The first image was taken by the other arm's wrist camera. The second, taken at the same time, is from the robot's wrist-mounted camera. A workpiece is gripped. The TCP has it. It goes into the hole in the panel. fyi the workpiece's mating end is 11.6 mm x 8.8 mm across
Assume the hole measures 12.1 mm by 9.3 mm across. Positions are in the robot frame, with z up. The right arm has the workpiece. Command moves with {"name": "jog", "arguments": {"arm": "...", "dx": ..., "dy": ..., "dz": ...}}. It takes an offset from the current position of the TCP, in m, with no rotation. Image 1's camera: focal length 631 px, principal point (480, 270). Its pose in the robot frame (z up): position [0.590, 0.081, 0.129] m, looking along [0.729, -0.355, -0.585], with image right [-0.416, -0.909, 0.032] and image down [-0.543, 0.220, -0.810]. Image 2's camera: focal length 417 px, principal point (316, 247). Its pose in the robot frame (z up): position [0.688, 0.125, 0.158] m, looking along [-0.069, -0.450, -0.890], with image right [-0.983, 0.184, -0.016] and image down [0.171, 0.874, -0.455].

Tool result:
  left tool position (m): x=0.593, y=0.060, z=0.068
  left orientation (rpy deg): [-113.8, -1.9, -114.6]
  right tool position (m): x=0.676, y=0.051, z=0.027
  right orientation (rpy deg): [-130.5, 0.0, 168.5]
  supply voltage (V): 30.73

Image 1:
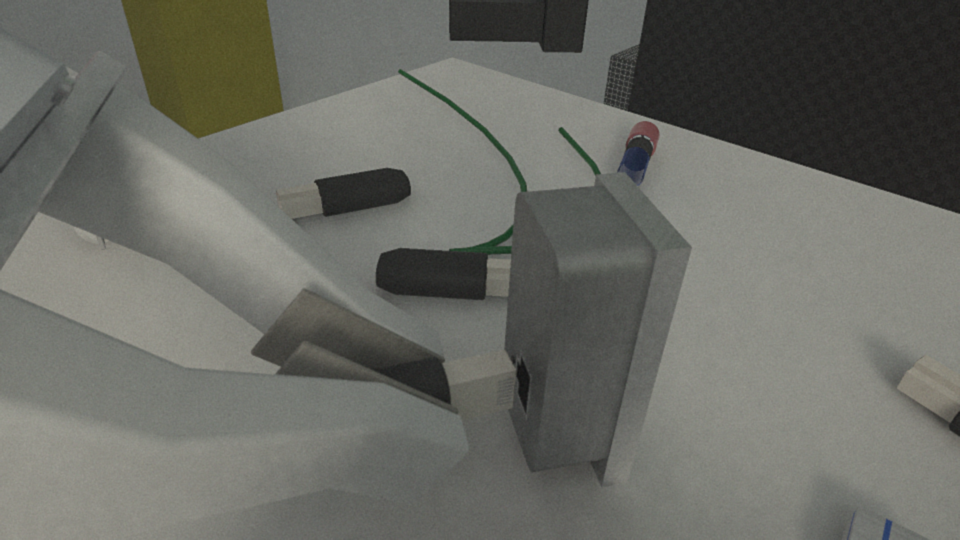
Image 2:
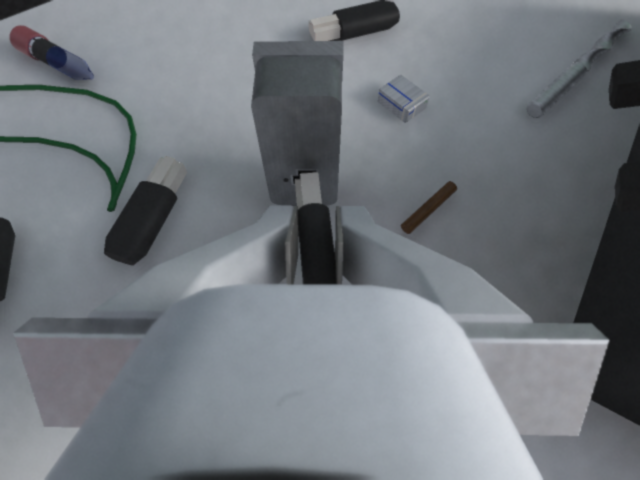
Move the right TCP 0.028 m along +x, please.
{"name": "jog", "arguments": {"arm": "right", "dx": 0.028, "dy": 0.000, "dz": 0.000}}
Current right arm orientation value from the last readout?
[-130.5, 0.0, 168.5]
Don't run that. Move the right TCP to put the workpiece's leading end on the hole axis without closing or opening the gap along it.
{"name": "jog", "arguments": {"arm": "right", "dx": 0.001, "dy": 0.000, "dz": -0.004}}
